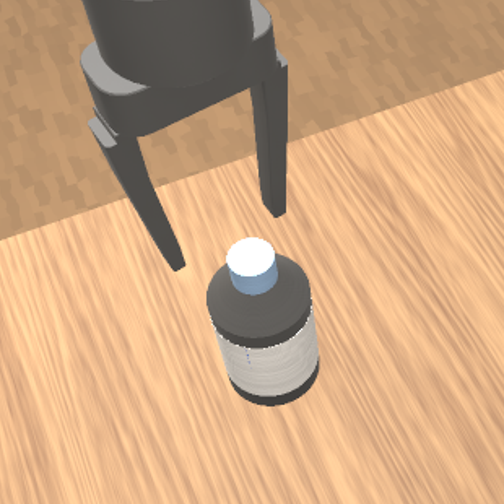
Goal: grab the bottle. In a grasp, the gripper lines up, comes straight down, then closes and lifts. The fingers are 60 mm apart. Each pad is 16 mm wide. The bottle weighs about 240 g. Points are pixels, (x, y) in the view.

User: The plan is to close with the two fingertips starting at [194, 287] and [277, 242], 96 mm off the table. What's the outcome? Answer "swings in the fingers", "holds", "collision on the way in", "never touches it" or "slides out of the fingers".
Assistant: slides out of the fingers
